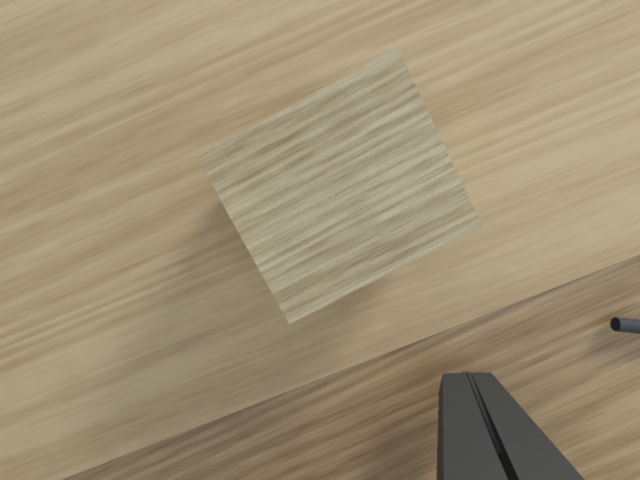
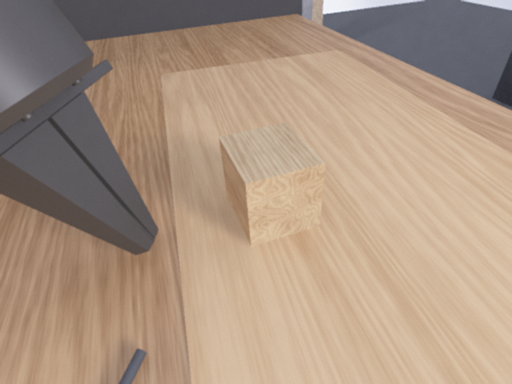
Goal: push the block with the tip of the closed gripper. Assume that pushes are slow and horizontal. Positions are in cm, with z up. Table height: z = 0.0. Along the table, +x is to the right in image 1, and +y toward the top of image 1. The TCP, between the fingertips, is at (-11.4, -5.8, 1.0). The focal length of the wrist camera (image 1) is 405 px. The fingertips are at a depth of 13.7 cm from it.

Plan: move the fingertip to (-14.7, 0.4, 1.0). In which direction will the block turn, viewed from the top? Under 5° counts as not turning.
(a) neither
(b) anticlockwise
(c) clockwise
b

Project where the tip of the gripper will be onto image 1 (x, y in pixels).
(368, 194)
